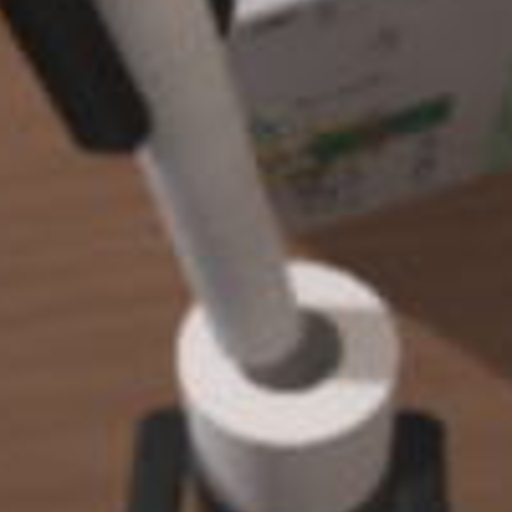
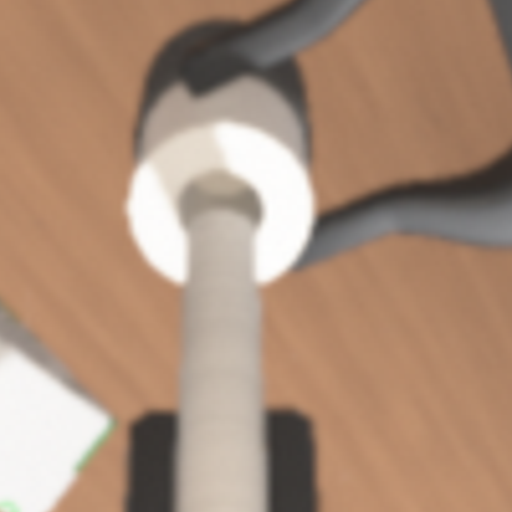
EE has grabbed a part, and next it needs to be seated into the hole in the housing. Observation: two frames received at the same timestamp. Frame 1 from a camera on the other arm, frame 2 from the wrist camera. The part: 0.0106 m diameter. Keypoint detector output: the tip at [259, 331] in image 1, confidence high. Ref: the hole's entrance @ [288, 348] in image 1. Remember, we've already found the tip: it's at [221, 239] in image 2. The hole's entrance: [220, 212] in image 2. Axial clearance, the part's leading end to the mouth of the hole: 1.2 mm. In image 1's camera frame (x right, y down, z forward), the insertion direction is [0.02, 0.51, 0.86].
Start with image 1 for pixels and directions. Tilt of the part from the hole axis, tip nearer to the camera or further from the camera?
Nearer

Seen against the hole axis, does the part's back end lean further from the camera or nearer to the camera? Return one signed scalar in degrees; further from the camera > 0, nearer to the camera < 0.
5

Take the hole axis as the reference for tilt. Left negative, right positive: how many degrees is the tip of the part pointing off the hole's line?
10°

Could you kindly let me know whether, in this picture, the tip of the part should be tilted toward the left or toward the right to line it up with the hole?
The tip should be tilted toward the left.

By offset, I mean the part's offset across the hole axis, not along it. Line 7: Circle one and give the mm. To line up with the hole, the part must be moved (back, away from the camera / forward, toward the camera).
Forward, toward the camera, 1.9 mm

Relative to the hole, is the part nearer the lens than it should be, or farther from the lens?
Farther
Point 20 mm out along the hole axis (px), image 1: [283, 233]
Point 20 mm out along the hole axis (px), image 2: [218, 280]
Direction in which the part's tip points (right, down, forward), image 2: [-0.02, -0.76, 0.65]
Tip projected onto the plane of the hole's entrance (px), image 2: [221, 235]
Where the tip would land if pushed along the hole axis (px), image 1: [259, 337]
